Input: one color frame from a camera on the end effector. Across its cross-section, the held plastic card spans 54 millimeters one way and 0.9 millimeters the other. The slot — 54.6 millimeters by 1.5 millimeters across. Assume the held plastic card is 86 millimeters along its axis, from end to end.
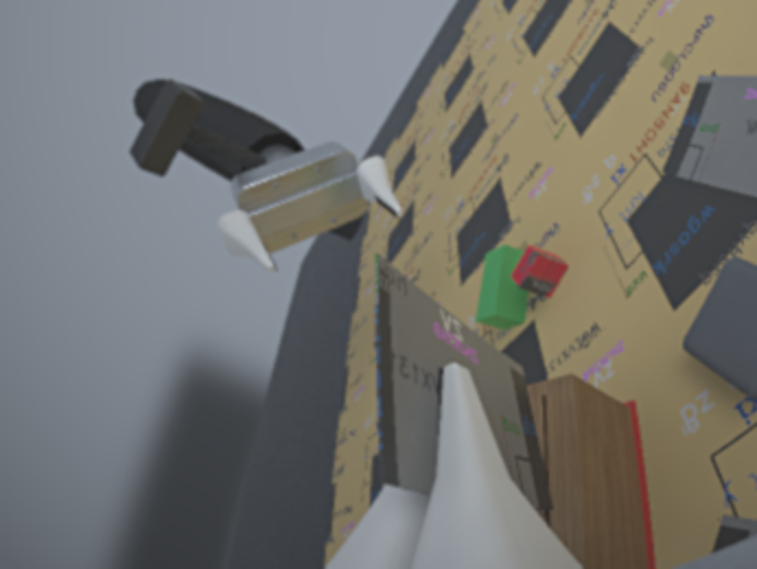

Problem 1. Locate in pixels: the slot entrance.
[545, 468]

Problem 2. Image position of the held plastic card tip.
[536, 436]

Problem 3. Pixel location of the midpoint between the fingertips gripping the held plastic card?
[443, 373]

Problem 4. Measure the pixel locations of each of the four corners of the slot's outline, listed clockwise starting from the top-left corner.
[540, 398], [544, 397], [549, 542], [544, 543]

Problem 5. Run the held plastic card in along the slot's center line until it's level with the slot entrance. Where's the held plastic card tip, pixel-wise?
[541, 438]

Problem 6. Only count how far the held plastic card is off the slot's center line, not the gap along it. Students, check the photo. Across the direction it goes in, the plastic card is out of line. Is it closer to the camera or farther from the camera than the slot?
Farther

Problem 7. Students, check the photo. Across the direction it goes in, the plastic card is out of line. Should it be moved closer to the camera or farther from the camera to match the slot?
Closer

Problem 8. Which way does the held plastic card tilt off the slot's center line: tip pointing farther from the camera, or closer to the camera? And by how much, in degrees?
9 degrees farther

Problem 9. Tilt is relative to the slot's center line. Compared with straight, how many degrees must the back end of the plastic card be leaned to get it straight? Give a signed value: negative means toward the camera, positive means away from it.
+9°

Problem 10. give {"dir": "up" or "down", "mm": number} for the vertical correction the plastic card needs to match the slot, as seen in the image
{"dir": "down", "mm": 9.5}

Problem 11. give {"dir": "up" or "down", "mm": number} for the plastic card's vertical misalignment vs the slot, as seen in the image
{"dir": "up", "mm": 9.5}

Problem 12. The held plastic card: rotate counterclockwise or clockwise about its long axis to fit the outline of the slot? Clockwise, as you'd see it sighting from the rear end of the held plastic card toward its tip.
Clockwise

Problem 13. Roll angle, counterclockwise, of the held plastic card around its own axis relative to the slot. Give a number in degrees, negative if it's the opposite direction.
8

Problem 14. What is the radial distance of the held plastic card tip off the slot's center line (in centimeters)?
1.13
